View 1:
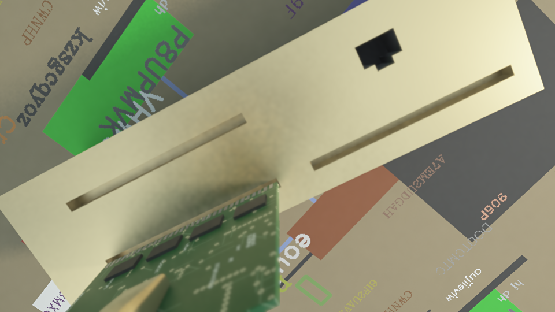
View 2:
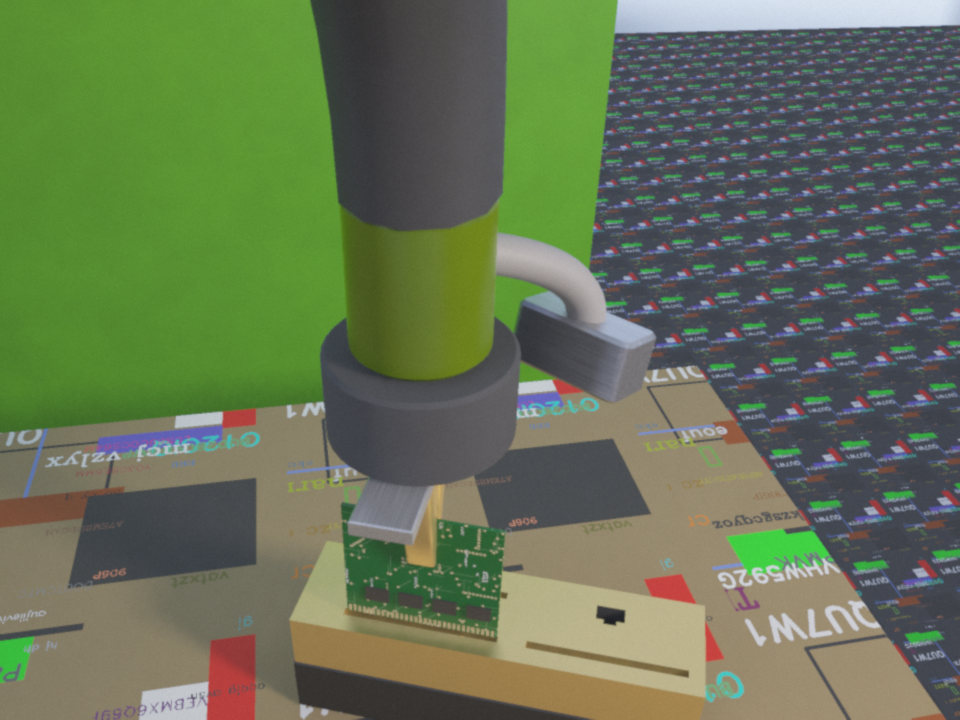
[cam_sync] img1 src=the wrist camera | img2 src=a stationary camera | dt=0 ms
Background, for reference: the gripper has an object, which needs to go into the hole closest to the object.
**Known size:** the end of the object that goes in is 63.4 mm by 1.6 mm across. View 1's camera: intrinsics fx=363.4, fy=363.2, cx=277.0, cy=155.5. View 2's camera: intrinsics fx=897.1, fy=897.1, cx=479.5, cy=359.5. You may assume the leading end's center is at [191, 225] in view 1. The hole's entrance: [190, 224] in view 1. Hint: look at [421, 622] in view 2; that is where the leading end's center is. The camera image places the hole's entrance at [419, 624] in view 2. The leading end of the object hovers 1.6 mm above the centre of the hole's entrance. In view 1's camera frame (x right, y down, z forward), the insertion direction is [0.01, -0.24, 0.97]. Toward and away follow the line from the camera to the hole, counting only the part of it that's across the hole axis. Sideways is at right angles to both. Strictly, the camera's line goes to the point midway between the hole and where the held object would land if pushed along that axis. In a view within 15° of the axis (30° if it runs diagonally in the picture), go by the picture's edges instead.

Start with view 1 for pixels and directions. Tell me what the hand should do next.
Shift the object 0.7 mm away from the camera. Then guide it straight in.
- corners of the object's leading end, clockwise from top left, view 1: [110, 262], [273, 182], [276, 187], [113, 265]
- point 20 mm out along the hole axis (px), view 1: [172, 255]
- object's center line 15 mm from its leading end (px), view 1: [178, 247]
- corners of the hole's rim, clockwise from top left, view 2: [345, 607], [498, 635], [496, 642], [342, 614]
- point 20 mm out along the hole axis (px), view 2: [419, 591]
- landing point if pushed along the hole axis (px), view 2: [421, 624]
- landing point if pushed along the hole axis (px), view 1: [192, 223]
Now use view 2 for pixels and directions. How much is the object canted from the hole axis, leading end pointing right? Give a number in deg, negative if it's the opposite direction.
-1
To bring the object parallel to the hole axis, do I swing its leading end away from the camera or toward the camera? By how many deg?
0°
